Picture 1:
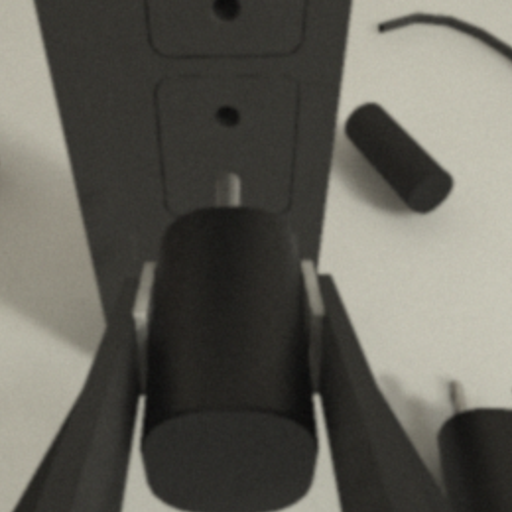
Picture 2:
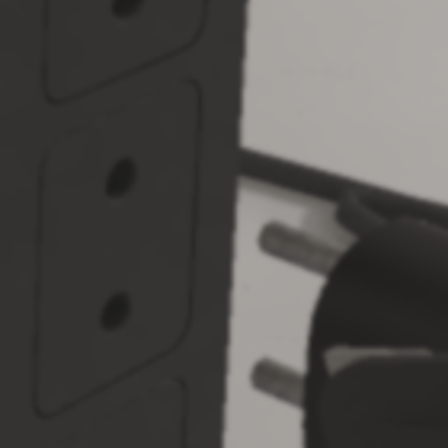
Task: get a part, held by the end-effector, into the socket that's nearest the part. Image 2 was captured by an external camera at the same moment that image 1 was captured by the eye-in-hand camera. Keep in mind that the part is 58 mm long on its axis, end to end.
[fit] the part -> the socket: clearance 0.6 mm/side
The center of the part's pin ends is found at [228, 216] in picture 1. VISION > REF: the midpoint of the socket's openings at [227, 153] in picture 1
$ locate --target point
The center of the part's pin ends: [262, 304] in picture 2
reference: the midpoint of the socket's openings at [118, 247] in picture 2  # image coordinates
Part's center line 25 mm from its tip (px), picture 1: [228, 305]
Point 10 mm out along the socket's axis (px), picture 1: [227, 179]
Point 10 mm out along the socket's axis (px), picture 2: [179, 272]
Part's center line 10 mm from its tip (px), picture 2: [326, 330]
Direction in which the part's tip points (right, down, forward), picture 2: [-0.77, -0.26, 0.58]
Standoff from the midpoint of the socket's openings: 23.3 mm
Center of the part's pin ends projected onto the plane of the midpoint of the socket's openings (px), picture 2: [119, 245]
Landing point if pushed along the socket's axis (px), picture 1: [227, 151]
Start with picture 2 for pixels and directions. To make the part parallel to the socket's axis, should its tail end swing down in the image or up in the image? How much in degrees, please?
0 degrees
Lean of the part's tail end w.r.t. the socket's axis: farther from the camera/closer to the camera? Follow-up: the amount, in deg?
0 degrees
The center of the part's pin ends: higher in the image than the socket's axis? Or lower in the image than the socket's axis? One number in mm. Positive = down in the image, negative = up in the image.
-0.3
